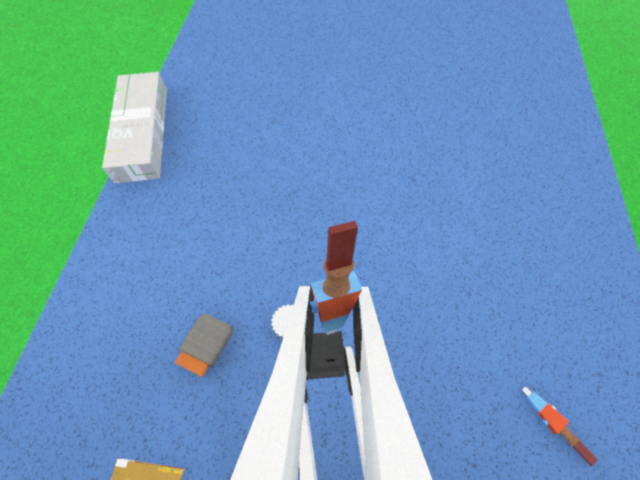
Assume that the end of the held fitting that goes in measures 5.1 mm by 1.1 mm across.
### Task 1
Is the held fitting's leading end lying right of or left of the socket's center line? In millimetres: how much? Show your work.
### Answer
Tip at (331, 332), socket at (330, 360)
Gap along the axis ≈ 69.5 mm
Pushed straight in, it lands at (330, 366)
Its miss has a component of 0.3 px left
Scale that way ≈ 1.8 px/mm
Offset = 0.3 / 1.8 = 0.2 mm
Final answer: left, 0.2 mm
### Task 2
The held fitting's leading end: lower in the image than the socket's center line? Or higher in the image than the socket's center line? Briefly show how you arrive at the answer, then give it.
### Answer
Tip at (331, 332), socket at (330, 360)
Gap along the axis ≈ 69.5 mm
Pushed straight in, it lands at (330, 366)
Its miss has a component of 6.1 px down in the image
Scale that way ≈ 1.85 px/mm
Offset = 6.1 / 1.85 = 3.3 mm
Final answer: lower
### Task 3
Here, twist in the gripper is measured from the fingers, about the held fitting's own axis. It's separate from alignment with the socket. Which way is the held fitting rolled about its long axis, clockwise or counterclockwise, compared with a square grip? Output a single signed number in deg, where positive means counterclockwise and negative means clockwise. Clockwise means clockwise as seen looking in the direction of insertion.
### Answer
20
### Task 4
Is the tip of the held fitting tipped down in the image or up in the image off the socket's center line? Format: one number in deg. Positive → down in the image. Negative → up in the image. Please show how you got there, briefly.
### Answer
Tip at (331, 332)
50 mm back along its center line: (338, 267)
If it were straight, that would be at (332, 284)
The difference has a component of 18.0 px up in the image
At about 3.23 px/mm, that's 18.0 / 3.23 = 5.6 mm
Its back end leans asin(5.6 / 50) = 6° that way, so its tip points down in the image
Final answer: 6
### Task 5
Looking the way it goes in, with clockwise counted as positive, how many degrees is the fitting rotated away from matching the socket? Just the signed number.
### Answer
-14
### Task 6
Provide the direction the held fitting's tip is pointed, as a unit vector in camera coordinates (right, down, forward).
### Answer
[-0.05, 0.58, 0.82]
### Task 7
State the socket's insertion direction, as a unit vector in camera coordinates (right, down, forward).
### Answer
[-0.01, 0.48, 0.88]
